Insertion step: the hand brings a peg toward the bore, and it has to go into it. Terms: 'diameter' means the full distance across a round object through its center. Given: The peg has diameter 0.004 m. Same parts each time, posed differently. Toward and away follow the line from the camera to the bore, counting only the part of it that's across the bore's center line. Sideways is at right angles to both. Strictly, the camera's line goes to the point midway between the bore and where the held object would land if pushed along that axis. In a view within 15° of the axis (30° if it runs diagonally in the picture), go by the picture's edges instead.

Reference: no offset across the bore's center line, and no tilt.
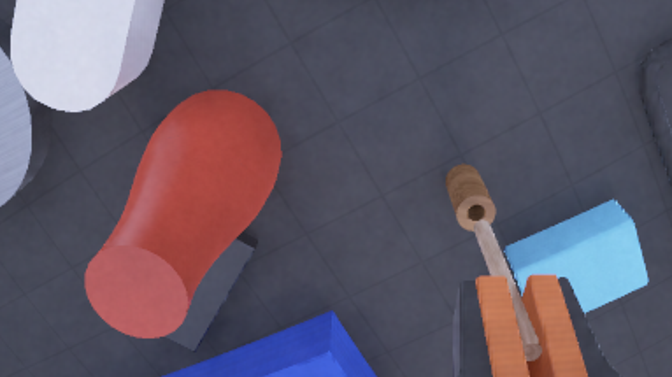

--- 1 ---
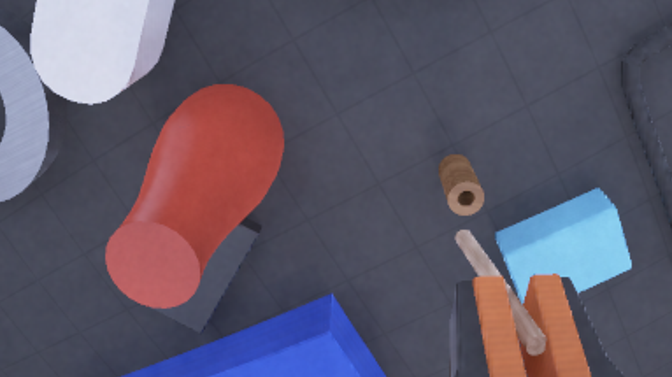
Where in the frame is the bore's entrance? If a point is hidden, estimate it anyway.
(466, 198)
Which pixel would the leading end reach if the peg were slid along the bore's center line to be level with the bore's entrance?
(452, 203)
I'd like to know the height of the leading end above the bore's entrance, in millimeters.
19.6 mm

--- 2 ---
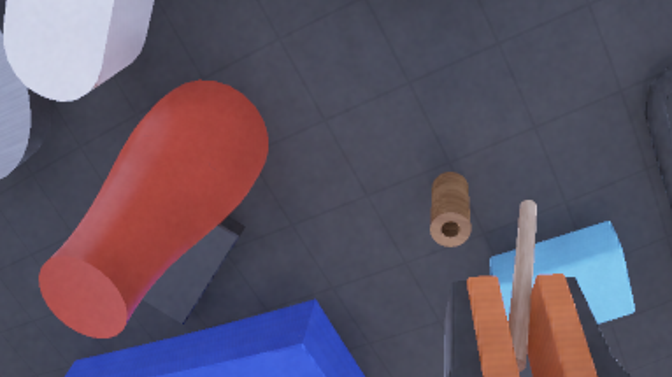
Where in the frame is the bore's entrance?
(450, 229)
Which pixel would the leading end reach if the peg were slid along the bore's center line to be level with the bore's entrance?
(527, 202)
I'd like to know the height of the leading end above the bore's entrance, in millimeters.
2.3 mm

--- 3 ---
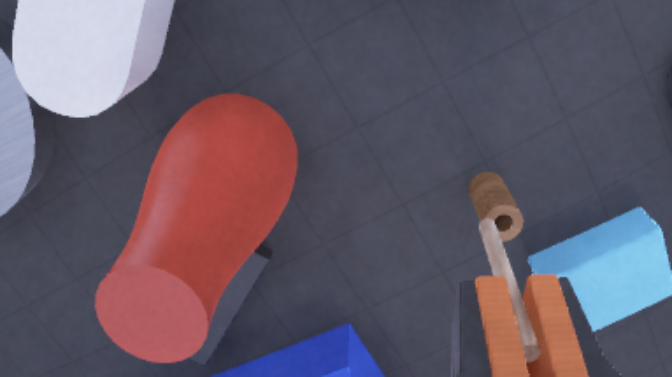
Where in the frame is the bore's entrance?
(503, 223)
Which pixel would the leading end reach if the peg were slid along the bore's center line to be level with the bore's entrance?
(486, 225)
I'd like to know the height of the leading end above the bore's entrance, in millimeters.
0.2 mm
